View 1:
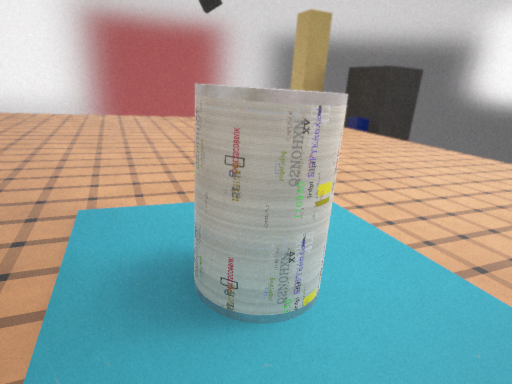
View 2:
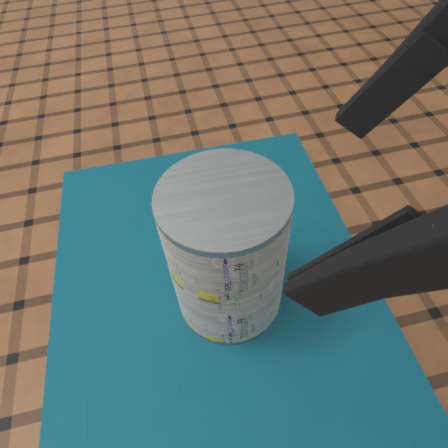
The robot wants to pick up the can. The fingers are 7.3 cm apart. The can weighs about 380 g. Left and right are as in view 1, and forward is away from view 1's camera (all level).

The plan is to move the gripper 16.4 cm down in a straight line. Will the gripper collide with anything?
Yes
